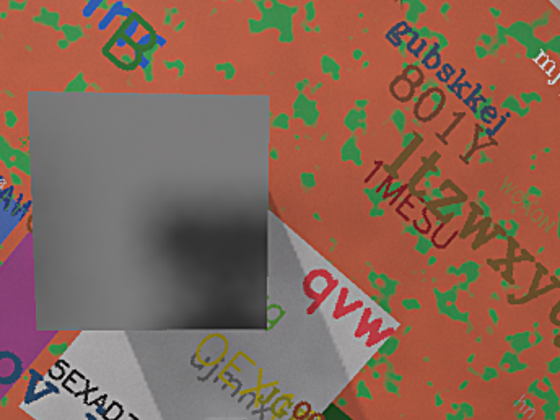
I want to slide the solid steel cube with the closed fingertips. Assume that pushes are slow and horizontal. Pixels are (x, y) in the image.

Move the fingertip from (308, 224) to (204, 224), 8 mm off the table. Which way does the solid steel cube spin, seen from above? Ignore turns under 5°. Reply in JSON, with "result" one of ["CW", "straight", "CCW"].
{"result": "straight"}
